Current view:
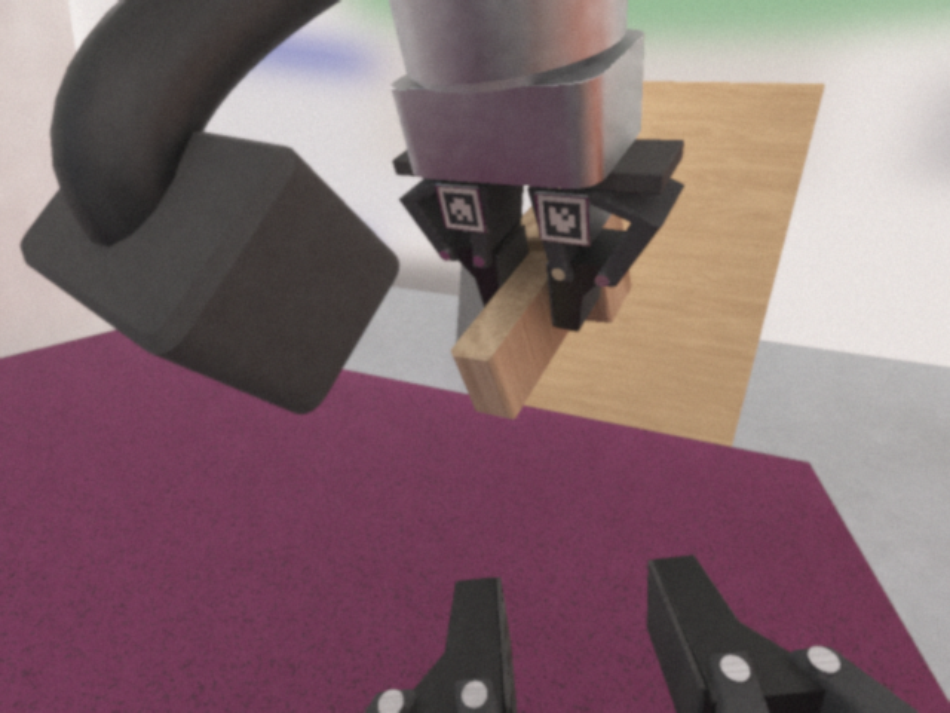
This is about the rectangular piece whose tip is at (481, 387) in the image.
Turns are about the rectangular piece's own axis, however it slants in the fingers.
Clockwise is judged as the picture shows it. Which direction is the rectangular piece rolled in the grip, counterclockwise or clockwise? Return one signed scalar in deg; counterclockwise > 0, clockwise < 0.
8
